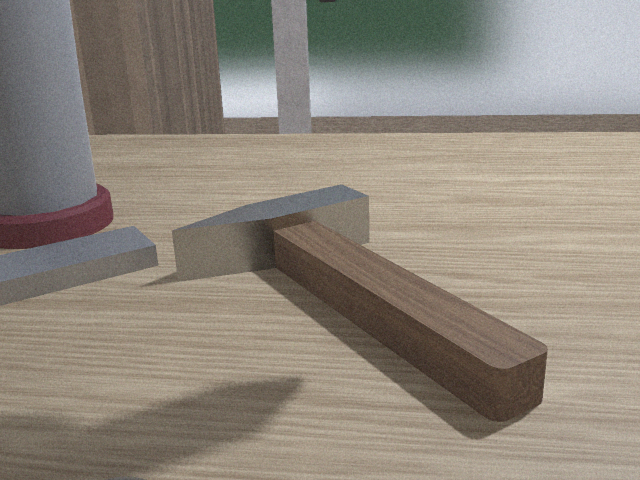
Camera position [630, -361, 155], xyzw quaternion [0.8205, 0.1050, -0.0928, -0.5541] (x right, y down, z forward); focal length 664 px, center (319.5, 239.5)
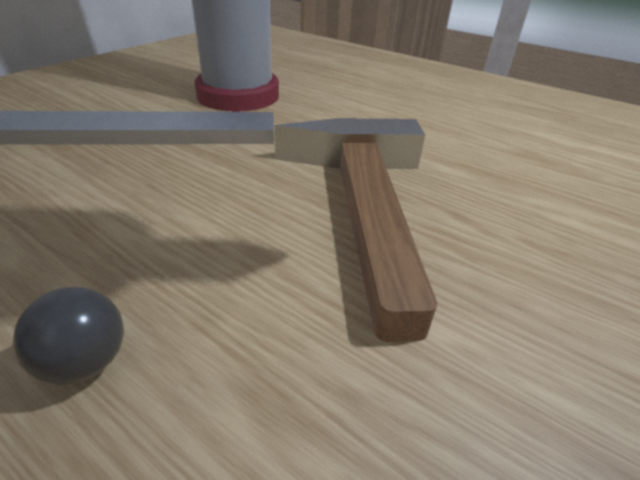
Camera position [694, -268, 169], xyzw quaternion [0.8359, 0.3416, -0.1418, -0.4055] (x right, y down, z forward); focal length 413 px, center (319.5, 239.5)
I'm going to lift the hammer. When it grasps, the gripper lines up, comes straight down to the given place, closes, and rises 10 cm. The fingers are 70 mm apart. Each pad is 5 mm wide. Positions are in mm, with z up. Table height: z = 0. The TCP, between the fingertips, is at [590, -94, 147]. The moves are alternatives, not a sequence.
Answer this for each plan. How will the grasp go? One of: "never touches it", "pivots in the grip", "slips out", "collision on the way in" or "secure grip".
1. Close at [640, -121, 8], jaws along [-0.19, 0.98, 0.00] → slips out
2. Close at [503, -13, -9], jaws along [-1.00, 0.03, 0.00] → collision on the way in
